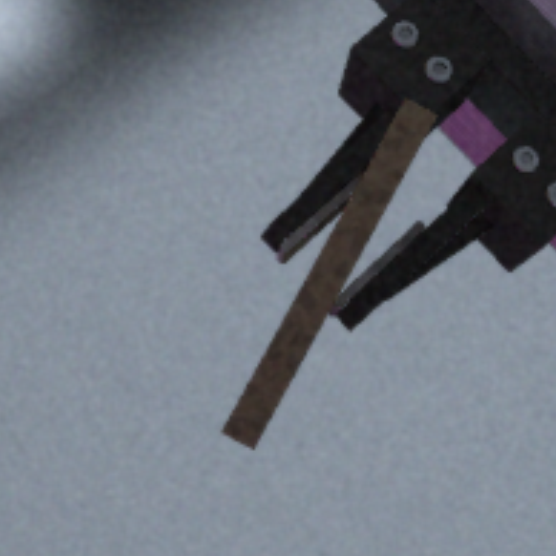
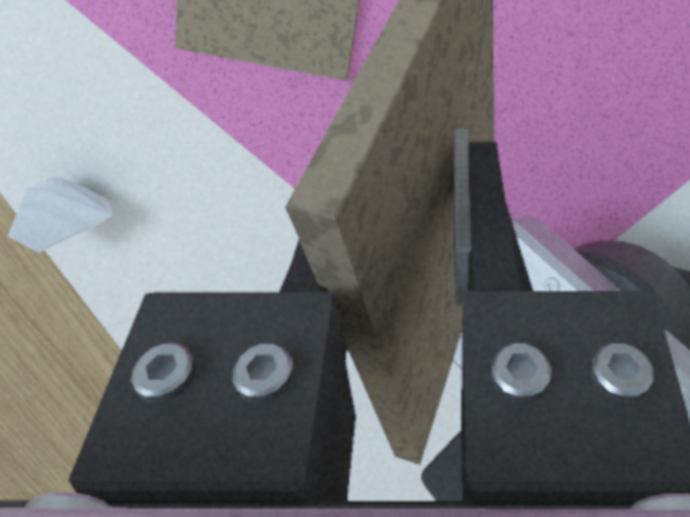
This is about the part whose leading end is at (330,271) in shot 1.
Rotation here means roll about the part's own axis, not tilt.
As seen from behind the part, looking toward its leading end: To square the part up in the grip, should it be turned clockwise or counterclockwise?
counterclockwise
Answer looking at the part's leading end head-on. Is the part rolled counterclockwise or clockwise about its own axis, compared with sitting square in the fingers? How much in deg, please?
counterclockwise, 17.9 deg
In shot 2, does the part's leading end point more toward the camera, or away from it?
away
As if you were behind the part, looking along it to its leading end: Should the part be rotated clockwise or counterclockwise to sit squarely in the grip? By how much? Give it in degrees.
counterclockwise, 17.9 deg
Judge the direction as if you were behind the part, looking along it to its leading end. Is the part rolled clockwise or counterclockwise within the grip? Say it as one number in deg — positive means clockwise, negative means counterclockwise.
17.9
